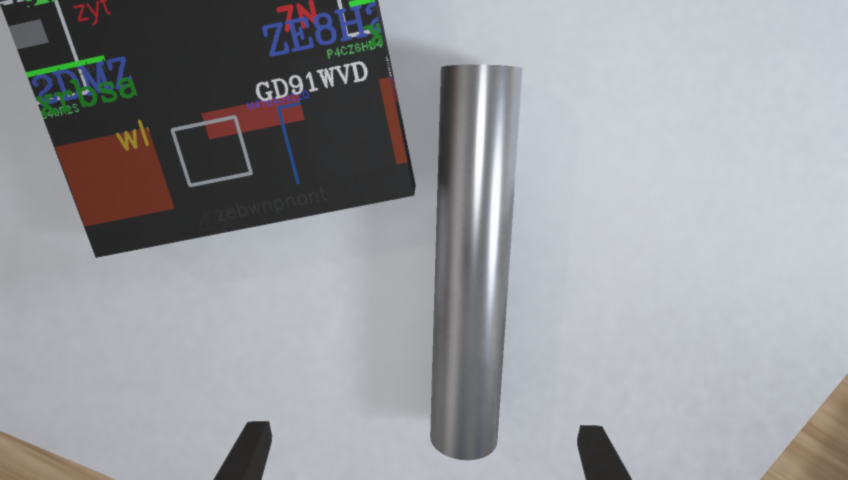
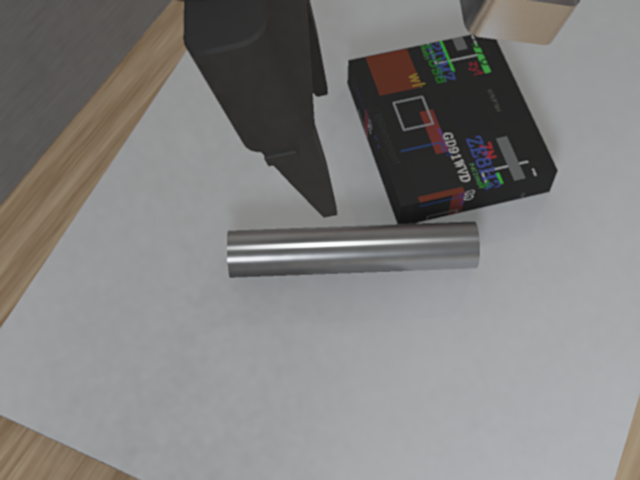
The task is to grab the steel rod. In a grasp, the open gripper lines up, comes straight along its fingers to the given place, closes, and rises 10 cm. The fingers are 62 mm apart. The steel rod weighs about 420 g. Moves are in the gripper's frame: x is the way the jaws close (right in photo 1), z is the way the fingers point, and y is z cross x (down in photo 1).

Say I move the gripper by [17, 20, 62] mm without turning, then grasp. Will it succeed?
Yes.

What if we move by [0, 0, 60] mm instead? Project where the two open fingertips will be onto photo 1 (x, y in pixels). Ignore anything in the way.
[325, 267] and [528, 269]

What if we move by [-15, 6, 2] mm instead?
[208, 436] and [501, 440]
